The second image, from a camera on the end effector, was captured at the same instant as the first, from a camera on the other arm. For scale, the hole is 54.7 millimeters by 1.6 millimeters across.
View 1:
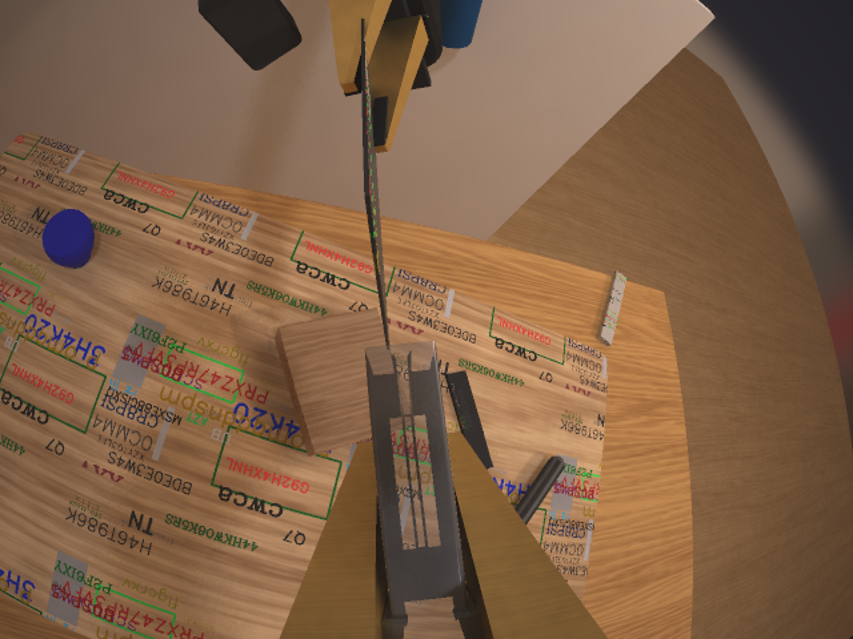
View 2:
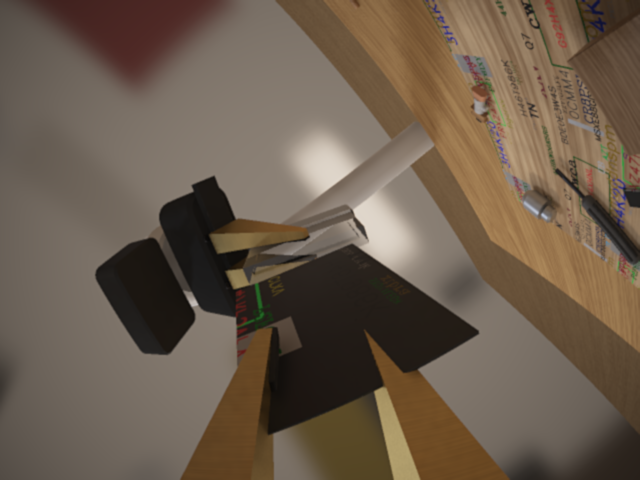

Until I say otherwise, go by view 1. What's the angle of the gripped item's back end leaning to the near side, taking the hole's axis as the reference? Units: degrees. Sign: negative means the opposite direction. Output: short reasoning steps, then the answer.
Tip at [380, 291]
50 mm back along its center line: [371, 141]
If it were straight, that would be at [368, 120]
The difference has a component of 20.2 px to the far side
At about 2.58 px/mm, that's 20.2 / 2.58 = 7.8 mm
Its back end leans asin(7.8 / 50) = 9° that way, so its tip points to the near side
Final answer: -9

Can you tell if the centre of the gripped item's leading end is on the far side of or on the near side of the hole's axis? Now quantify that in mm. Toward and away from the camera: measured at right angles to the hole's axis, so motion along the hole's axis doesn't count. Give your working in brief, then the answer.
View 1: tip at [380, 291], hole at [404, 392]
View 2: tip at [295, 268], hole at [305, 256]
Let g be the gap along the axis, d the offset away from view 1's camera, and s the offset to the right in view 1
s ≈ -3.1 mm
In view 1 it looks 20.8 mm out along the axis: 0.98 g - 0.21 d = 20.8
In view 2 it looks -5.3 mm across the axis (right is positive): 0.97 d + 0.23 s = -5.3
Solving: g = 20.2 mm, d = -4.7 mm
Final answer: Near side, 4.7 mm

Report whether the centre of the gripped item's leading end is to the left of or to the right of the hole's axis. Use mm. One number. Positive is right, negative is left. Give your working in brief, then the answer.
Tip at [380, 291], hole at [404, 392]
Gap along the axis ≈ 20.3 mm
Pushed straight in, it lands at [388, 388]
Its miss has a component of 16.1 px left
Scale that way ≈ 5.15 px/mm
Offset = 16.1 / 5.15 = 3.1 mm
Final answer: -3.1

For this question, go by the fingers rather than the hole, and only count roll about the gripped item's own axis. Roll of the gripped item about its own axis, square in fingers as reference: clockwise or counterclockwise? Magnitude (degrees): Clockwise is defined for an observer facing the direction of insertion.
Counterclockwise, 15 degrees
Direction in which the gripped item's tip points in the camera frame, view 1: [0.11, 0.86, -0.50]
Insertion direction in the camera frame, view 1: [0.11, 0.93, -0.36]
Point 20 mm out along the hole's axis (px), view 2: [307, 270]
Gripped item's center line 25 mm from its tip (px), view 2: [306, 288]
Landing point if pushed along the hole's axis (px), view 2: [294, 253]
